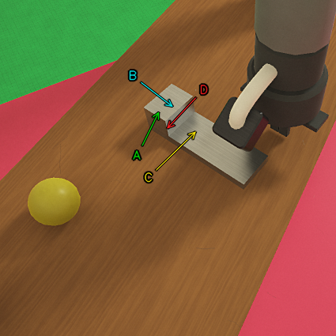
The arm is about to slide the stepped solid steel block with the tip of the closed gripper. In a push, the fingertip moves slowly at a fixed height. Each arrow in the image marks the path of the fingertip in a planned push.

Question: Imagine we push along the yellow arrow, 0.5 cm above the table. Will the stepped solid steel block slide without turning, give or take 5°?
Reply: Yes
